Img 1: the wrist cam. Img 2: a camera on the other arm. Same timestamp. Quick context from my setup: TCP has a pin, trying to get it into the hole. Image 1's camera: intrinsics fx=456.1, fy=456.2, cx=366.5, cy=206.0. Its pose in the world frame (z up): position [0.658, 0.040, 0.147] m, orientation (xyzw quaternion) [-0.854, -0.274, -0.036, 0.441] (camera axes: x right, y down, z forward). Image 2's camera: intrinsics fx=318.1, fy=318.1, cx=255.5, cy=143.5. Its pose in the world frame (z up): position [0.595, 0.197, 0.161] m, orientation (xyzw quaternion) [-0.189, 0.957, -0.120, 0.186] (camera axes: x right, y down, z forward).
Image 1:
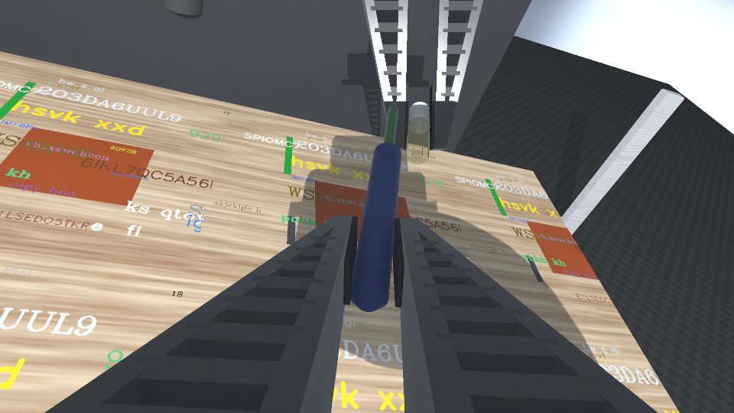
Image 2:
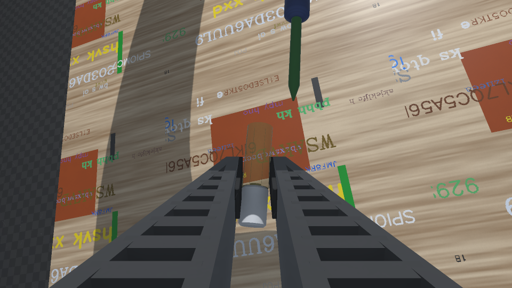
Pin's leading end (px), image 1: (394, 102)
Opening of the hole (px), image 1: (417, 154)
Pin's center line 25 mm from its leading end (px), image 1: (388, 147)
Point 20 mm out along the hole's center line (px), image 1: (415, 191)
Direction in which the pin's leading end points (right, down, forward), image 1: [0.11, -0.65, 0.75]
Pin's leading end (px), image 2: (293, 100)
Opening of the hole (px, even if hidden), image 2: (260, 127)
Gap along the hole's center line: 0 mm
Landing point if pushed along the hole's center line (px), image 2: (293, 101)
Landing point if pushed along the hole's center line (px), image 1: (394, 102)
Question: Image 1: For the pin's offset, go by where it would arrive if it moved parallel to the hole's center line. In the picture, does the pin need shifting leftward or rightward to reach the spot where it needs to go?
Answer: It needs shifting rightward.
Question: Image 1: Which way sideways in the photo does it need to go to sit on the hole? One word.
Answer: right
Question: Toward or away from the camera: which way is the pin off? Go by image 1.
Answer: Toward the camera
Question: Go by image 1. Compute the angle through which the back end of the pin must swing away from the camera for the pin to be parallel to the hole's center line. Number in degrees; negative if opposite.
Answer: -1
